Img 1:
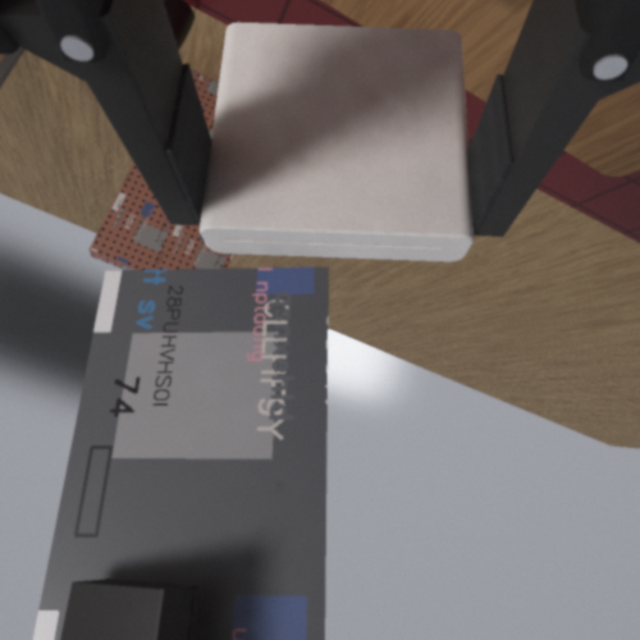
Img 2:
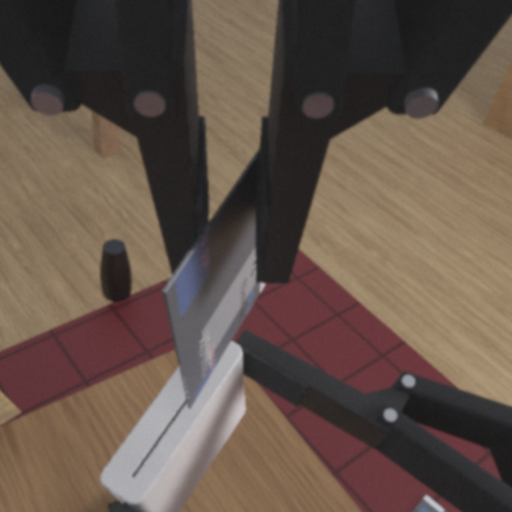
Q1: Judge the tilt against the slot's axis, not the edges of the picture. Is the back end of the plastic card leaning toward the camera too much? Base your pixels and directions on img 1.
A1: Yes
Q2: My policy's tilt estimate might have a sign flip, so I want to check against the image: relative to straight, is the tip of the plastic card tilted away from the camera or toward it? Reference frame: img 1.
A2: The tip is tilted away from the camera.
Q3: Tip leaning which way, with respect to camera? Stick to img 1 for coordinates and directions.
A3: Away from the camera.
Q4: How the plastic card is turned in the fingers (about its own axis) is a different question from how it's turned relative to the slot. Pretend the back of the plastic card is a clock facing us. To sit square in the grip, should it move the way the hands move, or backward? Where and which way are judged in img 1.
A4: It should move backward, 28.3°.
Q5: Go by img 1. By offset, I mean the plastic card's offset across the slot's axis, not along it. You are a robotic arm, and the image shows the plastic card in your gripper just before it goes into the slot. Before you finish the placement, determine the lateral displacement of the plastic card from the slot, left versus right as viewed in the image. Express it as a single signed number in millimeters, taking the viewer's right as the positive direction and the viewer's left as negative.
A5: -27.7 mm
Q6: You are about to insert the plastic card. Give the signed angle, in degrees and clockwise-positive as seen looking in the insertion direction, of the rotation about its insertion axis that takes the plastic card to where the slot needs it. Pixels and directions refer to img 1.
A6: +3.6°
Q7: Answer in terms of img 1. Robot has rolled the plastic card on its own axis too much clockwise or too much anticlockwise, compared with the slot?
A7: anticlockwise
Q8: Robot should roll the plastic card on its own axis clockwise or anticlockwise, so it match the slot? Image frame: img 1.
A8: clockwise
